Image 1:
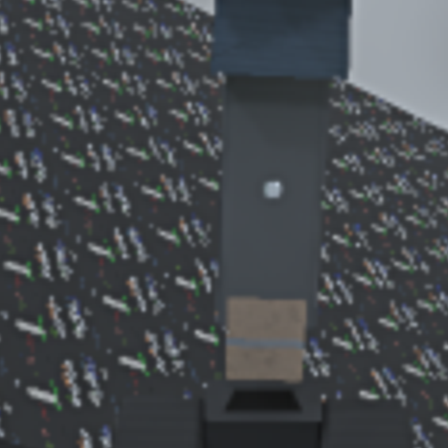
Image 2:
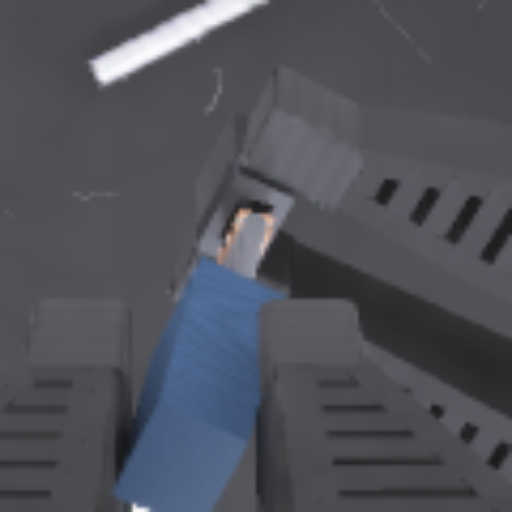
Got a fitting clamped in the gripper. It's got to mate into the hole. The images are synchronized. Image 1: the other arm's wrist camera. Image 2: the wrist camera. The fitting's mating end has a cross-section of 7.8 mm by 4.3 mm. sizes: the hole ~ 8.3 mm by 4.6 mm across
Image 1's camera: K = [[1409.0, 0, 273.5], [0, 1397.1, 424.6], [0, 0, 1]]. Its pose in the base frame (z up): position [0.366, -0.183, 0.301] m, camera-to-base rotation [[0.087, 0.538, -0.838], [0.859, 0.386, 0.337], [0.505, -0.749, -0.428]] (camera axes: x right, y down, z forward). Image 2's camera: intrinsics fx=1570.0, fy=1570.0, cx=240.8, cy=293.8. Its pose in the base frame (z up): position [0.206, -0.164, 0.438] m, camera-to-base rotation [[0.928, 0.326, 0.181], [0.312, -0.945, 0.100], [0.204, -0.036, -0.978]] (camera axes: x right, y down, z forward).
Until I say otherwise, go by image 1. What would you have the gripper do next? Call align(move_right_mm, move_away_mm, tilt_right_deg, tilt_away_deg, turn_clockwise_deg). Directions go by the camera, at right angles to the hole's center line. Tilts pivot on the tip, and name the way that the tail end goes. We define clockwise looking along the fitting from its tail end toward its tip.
align(0.1, 0.1, -2, -9, 2)
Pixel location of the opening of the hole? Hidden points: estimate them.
(263, 400)
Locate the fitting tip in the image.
(263, 372)
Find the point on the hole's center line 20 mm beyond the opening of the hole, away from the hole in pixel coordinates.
(265, 226)
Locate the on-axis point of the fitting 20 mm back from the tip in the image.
(272, 184)
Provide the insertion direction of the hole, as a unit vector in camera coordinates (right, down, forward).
[-0.02, 0.84, 0.54]
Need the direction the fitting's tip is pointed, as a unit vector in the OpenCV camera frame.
[-0.05, 0.91, 0.41]
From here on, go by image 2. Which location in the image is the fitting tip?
(246, 235)
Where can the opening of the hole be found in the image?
(245, 224)
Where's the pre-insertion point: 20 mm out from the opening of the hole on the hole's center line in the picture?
(249, 291)
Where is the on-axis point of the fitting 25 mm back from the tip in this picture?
(226, 304)
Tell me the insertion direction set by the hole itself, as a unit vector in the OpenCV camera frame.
[-0.03, -0.44, 0.90]
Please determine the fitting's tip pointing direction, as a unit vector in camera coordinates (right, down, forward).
[0.09, -0.35, 0.93]
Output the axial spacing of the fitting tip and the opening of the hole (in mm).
3.5
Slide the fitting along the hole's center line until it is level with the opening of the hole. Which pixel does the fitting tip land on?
(245, 224)
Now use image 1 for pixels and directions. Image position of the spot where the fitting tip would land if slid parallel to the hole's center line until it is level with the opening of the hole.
(262, 400)
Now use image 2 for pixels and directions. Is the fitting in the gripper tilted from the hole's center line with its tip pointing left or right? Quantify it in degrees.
6° right
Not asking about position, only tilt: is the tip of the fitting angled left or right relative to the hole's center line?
Right
